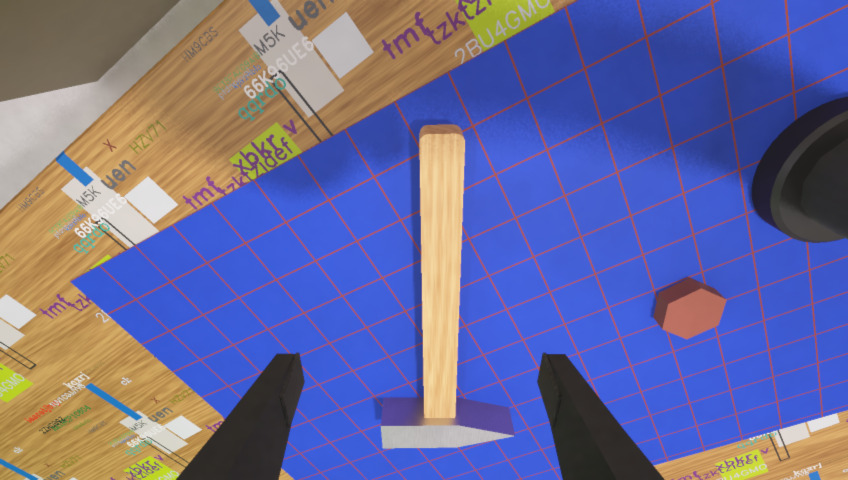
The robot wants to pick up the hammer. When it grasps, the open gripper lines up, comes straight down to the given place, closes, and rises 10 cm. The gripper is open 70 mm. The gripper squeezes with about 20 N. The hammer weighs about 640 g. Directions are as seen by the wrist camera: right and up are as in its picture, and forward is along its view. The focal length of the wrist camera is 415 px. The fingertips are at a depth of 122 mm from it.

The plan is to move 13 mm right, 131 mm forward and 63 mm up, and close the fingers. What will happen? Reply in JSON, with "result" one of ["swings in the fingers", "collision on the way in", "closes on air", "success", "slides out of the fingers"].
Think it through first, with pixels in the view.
Open fingertips: (386, 197) and (500, 197)
Their height above the table: 18 mm
Way in: clear.
The fingers overlap it by 3 mm from their tips.
Width at the pads: 25 mm
Once gripped, the pads press on it head-on.
Weight: about 640 g
Center of mass: (435, 408), 195 mm horizontally from the middle of where it's gripped
That's more twist than the pads can resist.
Answer: {"result": "swings in the fingers"}

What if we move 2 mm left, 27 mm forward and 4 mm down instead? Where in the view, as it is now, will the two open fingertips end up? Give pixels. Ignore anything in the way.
(317, 354) and (511, 354)

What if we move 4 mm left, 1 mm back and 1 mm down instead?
(287, 371) and (527, 371)
